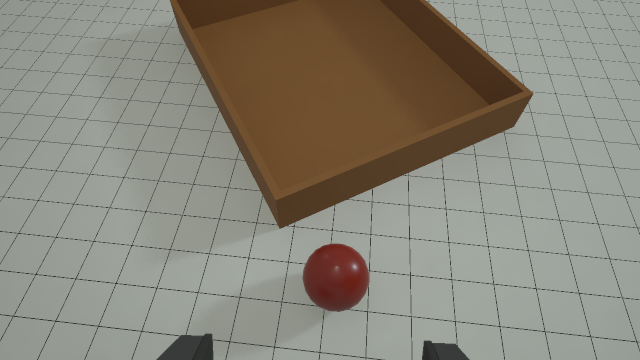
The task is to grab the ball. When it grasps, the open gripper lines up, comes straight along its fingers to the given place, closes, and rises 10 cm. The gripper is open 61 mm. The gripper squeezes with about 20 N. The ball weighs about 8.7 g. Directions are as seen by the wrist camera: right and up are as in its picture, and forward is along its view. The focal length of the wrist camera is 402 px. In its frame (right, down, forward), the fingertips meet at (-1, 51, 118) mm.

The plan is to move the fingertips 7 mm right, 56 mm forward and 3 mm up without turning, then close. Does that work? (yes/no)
no

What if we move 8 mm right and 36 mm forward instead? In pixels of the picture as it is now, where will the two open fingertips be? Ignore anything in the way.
(260, 309) and (419, 314)

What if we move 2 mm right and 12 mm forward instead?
(230, 333) and (419, 339)
